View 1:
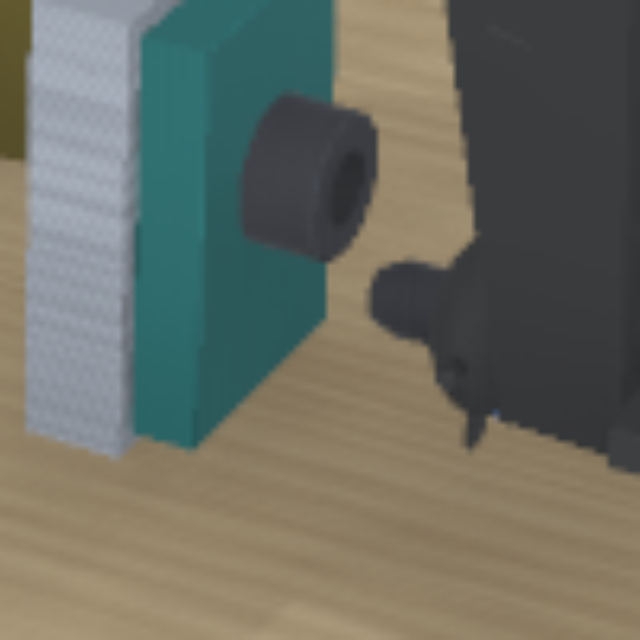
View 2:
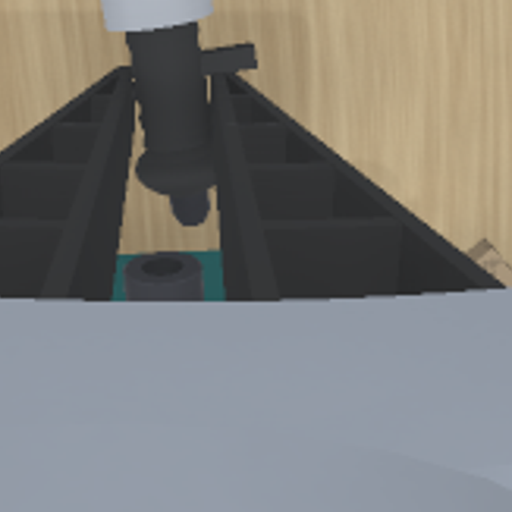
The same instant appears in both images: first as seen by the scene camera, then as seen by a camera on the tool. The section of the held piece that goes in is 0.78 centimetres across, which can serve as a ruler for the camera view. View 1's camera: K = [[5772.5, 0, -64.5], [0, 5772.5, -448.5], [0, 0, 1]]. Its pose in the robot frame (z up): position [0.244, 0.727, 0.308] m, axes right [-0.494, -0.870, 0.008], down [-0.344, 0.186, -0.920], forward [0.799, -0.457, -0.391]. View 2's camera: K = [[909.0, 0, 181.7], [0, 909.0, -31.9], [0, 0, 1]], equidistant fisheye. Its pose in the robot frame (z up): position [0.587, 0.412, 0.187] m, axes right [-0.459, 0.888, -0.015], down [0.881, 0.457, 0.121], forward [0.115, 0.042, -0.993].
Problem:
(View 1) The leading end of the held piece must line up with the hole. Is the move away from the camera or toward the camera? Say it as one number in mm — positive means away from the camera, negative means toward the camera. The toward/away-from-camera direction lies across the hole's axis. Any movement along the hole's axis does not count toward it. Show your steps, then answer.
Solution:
View 1: tip at (376, 291), hole at (347, 188)
View 2: tip at (193, 221), hole at (162, 266)
Let g be the gap along the axis, d the offset away from view 1's camera, and s the offset downward in view 1
s ≈ 9.0 mm
In view 1 it looks 5.4 mm out along the axis: 0.93 g + 0.37 d = 5.4
In view 2 it looks 6.7 mm across the axis (right is positive): -0.81 d + 0.59 s = 6.7
Solving: g = 6.5 mm, d = -1.7 mm
Answer: 1.7
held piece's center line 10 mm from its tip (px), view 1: (472, 315)
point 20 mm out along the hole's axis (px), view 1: (531, 239)
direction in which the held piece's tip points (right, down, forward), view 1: [-0.91, -0.18, 0.37]
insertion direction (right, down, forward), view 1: [-0.87, -0.20, 0.45]
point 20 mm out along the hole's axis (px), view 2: (155, 170)
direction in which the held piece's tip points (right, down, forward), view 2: [0.16, 0.98, 0.10]
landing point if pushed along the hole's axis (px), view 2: (195, 250)
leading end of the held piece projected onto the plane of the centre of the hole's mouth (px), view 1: (316, 274)

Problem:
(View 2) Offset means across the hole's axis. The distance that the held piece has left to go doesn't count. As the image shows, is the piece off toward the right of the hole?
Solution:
Yes

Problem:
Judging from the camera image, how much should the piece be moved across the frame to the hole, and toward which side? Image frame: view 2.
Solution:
6.6 mm toward the left
